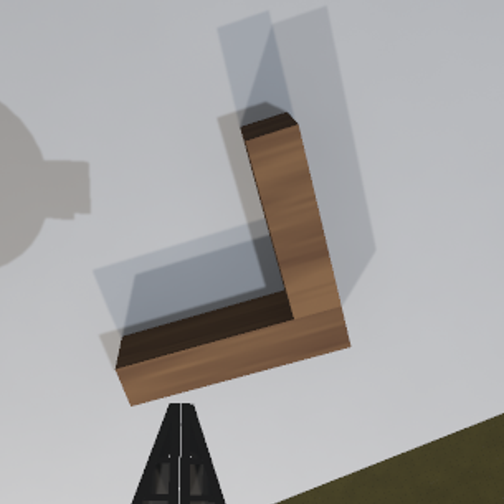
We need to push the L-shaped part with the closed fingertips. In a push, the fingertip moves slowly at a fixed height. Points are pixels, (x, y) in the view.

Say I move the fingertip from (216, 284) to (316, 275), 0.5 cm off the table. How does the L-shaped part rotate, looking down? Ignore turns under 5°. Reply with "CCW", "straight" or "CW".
straight
